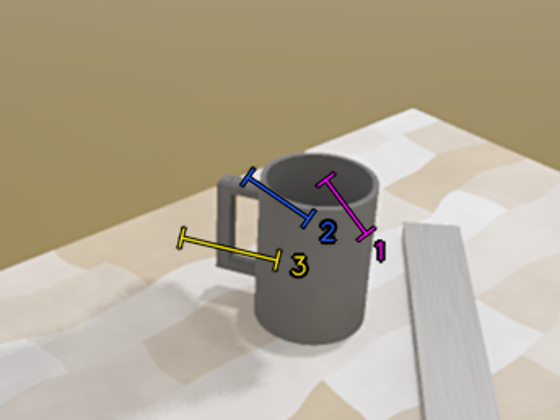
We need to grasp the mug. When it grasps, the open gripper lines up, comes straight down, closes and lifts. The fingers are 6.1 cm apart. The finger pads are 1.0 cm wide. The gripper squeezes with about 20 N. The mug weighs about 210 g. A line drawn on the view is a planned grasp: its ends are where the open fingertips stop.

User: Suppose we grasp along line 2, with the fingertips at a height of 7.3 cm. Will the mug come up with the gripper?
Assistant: Yes.
